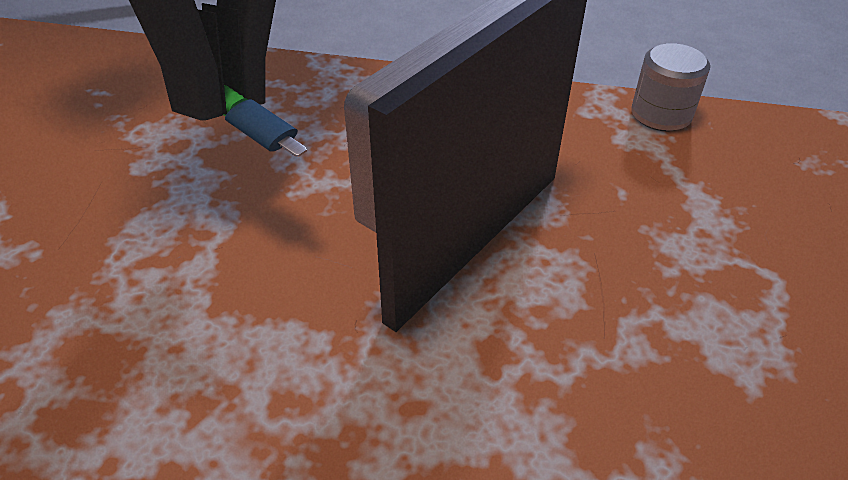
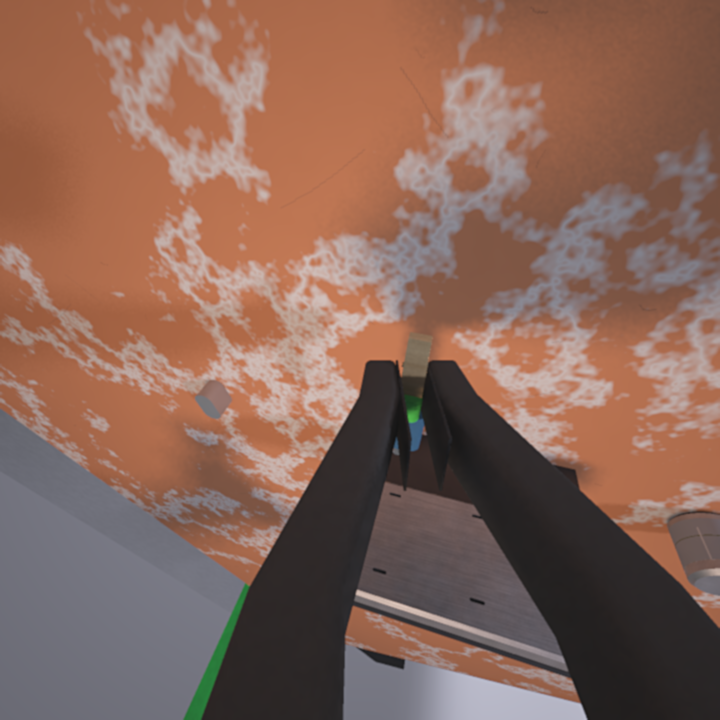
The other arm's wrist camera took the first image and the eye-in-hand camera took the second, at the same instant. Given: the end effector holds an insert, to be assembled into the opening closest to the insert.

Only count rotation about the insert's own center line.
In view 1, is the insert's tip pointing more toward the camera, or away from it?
Toward

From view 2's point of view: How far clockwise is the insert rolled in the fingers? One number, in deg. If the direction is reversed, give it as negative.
16
